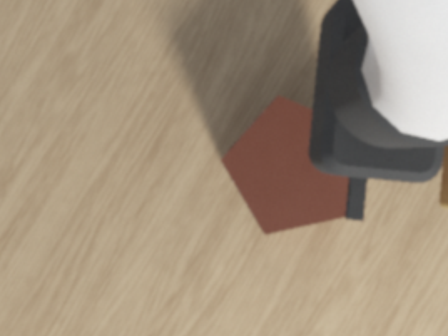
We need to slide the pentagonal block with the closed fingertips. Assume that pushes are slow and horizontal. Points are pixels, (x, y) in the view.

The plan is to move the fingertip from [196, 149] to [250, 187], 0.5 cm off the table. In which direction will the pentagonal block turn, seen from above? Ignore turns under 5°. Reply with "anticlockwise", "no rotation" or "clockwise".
anticlockwise
